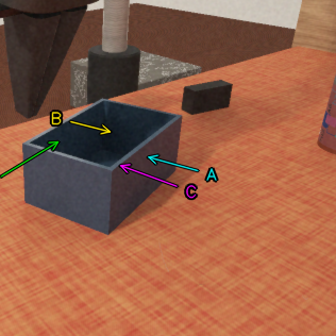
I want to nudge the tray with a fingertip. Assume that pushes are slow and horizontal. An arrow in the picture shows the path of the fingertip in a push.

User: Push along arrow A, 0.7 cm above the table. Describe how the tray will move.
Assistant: It slides, and turns counterclockwise by about 20° (seen from above).
